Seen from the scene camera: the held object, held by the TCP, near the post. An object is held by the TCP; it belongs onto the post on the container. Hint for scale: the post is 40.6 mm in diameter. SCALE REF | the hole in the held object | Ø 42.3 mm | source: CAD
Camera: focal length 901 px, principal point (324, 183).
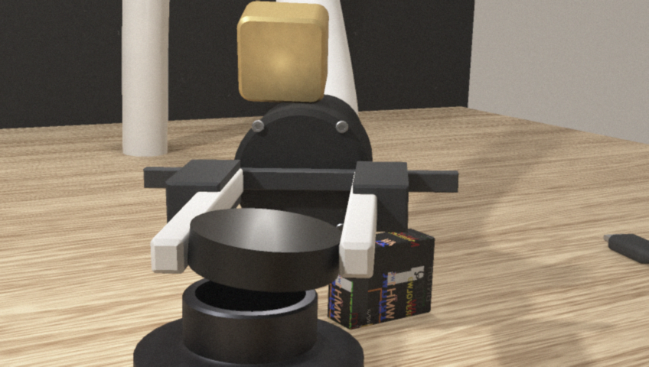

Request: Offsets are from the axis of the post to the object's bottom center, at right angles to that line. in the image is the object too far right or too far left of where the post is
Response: too far right
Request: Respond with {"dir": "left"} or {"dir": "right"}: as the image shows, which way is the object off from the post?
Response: {"dir": "right"}
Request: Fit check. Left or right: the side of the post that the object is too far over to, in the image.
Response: Right
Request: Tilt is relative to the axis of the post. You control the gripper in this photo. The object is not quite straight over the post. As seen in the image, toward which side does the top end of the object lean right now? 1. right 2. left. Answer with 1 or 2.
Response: 1
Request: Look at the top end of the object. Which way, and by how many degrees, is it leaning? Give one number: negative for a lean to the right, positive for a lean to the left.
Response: -4°
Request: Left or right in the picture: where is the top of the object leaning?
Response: Right
